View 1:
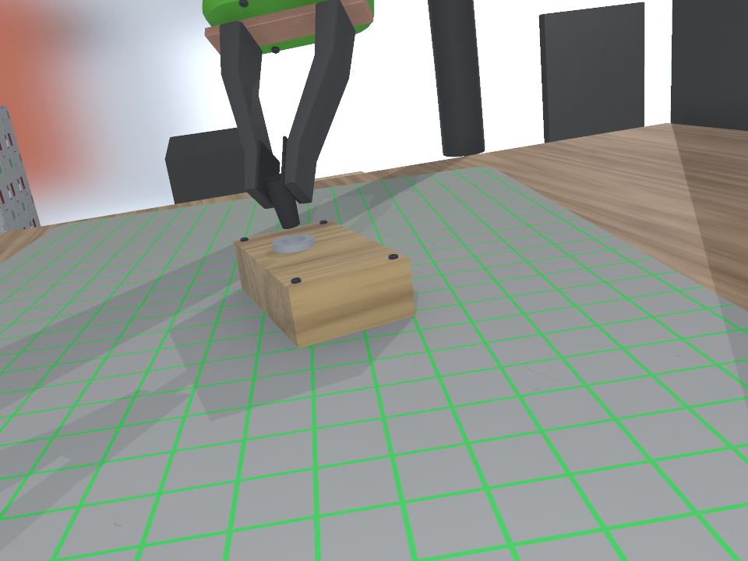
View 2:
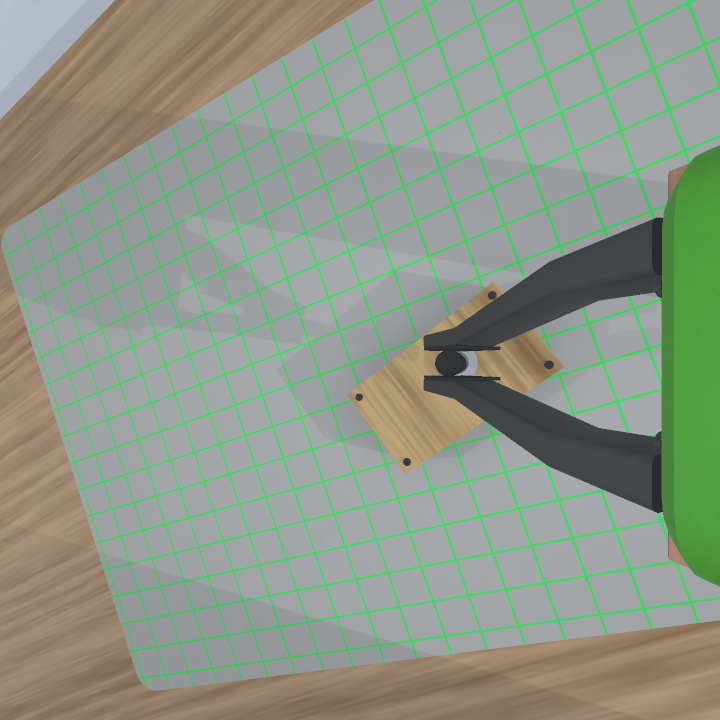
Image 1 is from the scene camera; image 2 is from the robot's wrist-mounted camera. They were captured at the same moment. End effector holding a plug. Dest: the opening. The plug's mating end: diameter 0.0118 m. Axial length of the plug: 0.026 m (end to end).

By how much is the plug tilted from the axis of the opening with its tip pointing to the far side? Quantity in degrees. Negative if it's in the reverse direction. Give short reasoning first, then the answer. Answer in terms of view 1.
If it were straight, the plug would be seen about 77° from end-on
It's seen about 71° from end-on
Its rear end leans 77 - 71 = 6° to the near side, so its tip points to the far side
Answer: 6
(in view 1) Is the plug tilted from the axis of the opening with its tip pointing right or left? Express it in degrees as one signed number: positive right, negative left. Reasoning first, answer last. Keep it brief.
Tip at (291, 225)
20 mm back along its center line: (280, 189)
If it were straight, that would be at (284, 187)
The difference has a component of 4.7 px left
At about 1.98 px/mm, that's 4.7 / 1.98 = 2.4 mm
Its rear end leans asin(2.4 / 20) = 7° that way, so its tip points right
Answer: 7
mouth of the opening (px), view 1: (293, 239)
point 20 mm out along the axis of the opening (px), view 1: (287, 202)
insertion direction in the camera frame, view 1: [0.12, 0.94, 0.32]
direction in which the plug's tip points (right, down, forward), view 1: [0.21, 0.87, 0.44]
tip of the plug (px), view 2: (457, 363)
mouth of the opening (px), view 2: (457, 362)
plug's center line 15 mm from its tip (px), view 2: (452, 363)
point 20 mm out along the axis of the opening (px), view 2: (456, 364)
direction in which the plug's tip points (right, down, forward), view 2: [0.40, 0.01, 0.92]
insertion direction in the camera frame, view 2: [0.26, -0.06, 0.96]
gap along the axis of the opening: 7.8 mm
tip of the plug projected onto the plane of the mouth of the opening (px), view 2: (457, 362)
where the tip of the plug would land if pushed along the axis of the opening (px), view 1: (293, 239)
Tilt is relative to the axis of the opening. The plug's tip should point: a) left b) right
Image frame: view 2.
a
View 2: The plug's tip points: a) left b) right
b
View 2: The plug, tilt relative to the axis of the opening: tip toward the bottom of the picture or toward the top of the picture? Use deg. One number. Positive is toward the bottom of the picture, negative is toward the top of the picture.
4
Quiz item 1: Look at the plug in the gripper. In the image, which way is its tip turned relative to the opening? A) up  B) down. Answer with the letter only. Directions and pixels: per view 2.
B
